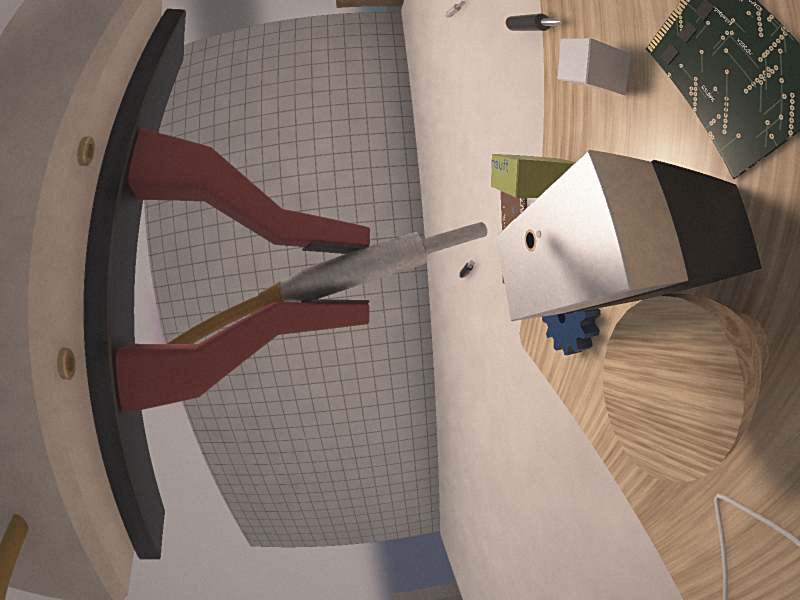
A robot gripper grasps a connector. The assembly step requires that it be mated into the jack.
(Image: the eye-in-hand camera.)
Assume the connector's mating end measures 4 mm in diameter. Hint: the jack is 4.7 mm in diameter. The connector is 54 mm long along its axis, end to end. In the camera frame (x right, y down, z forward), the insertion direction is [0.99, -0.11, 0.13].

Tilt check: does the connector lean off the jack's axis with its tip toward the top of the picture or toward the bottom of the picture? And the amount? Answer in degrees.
Up, 12 deg
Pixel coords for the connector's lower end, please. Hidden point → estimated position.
(485, 228)
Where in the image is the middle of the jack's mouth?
(530, 240)
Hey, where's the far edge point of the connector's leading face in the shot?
(483, 228)
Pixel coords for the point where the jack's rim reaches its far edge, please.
(526, 240)
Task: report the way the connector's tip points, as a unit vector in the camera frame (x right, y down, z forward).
[0.95, -0.31, 0.08]
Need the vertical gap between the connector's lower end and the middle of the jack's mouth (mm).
13.6 mm
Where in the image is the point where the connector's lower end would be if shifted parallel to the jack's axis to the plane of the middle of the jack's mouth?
(529, 226)
